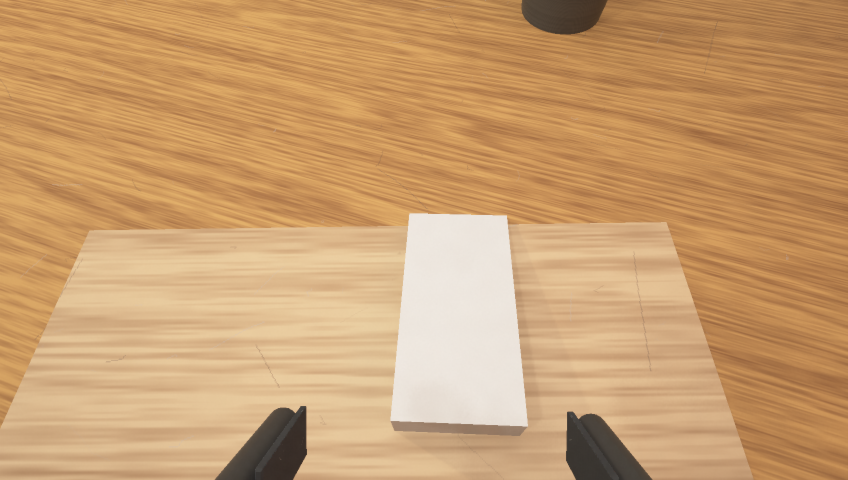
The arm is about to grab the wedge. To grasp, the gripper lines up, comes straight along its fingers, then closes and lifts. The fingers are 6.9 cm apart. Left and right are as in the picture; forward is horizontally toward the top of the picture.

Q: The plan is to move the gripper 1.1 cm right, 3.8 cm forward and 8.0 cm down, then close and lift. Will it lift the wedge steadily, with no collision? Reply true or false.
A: true

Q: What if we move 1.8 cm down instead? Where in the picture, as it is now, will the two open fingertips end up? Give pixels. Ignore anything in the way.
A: (320, 441) and (552, 446)

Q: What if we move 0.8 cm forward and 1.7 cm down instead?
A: (323, 411) and (548, 416)

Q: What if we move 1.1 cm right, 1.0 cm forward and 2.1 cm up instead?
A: (336, 369) and (624, 374)

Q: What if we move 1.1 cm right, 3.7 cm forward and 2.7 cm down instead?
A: (369, 334) and (563, 337)

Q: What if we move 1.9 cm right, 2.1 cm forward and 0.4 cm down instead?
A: (381, 357) and (615, 361)

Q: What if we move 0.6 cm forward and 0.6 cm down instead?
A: (314, 412) and (557, 417)

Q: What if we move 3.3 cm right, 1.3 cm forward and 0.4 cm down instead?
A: (429, 383) and (671, 387)
